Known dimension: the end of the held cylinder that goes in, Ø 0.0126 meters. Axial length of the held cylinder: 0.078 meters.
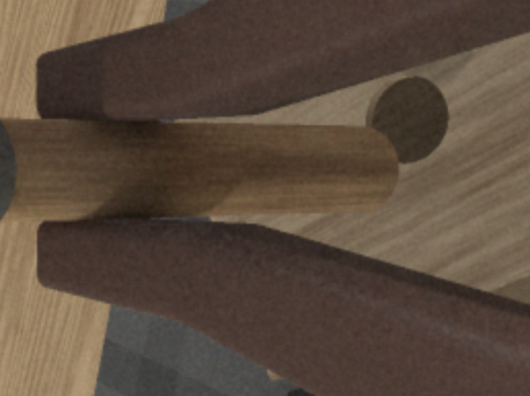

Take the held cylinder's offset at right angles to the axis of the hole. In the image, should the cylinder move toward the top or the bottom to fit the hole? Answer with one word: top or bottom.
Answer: top

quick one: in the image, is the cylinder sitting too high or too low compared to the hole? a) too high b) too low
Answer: b

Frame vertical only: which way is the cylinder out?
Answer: Toward the bottom

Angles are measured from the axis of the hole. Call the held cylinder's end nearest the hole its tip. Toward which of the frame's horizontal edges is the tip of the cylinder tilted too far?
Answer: Toward the top edge

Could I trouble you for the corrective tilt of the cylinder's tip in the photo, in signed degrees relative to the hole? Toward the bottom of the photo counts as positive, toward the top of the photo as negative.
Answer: +3°

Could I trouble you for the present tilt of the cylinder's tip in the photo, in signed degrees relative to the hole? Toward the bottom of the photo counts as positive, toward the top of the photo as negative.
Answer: -3°

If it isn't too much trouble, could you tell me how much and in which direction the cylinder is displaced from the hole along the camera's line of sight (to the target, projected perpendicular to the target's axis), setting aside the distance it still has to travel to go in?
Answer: 2.9 mm toward the camera

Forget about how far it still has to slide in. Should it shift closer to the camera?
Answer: No
